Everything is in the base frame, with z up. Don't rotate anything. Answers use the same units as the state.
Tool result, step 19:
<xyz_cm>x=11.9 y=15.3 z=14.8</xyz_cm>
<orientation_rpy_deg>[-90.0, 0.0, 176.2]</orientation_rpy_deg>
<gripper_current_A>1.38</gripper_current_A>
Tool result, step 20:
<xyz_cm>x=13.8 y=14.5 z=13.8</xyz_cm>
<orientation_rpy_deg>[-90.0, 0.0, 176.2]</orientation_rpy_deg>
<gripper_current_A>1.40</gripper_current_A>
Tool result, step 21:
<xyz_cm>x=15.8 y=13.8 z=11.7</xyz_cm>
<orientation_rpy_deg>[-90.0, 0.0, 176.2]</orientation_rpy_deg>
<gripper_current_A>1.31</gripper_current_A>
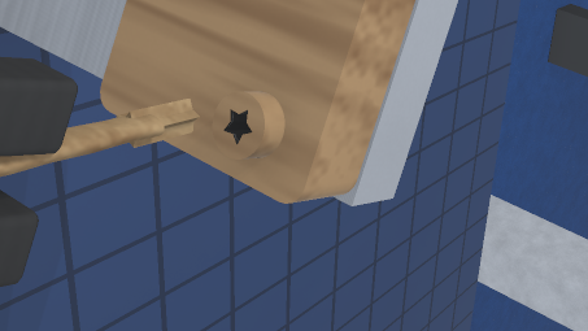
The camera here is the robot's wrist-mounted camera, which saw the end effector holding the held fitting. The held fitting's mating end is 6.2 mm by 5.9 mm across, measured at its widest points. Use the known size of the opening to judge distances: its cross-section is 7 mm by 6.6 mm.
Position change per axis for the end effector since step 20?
x=2.0 y=-0.7 z=-2.1
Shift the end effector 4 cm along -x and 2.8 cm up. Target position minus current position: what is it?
x=-4.0 y=0.0 z=2.8
